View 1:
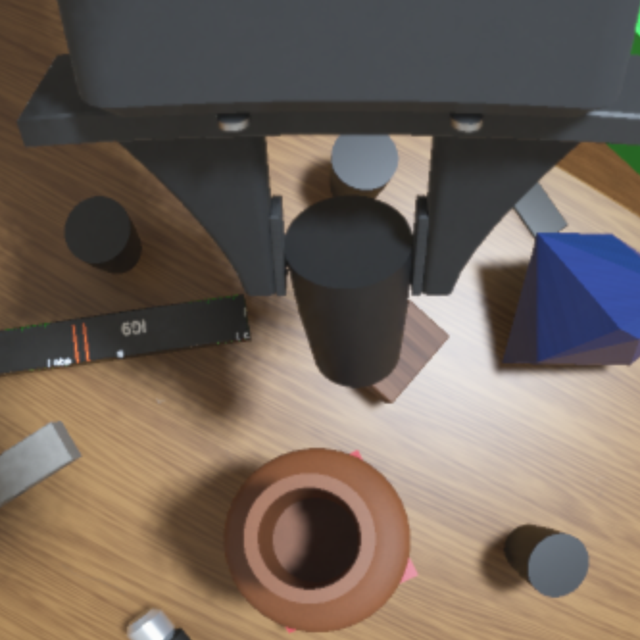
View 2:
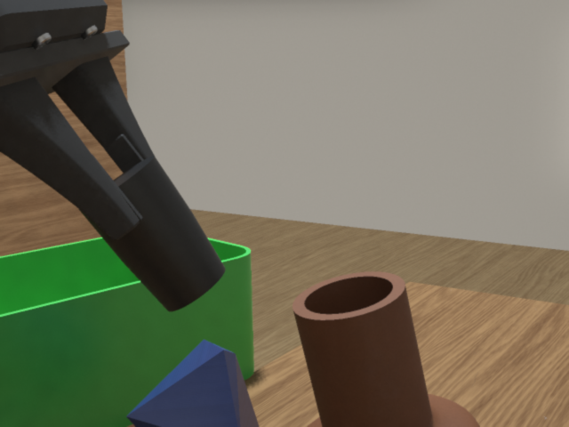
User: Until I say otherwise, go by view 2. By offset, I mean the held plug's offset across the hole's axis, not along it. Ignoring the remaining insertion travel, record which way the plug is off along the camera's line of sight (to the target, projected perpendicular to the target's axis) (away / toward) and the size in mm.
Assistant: Away, 19.7 mm
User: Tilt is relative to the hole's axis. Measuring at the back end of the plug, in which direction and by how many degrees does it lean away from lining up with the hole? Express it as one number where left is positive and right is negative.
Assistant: +20°
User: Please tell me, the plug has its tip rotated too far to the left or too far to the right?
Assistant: Too far to the right.
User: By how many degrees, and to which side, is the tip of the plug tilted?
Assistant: 20° to the right
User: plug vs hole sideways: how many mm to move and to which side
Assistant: 40.3 mm, right
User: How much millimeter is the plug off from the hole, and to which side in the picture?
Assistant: 40.3 mm to the left
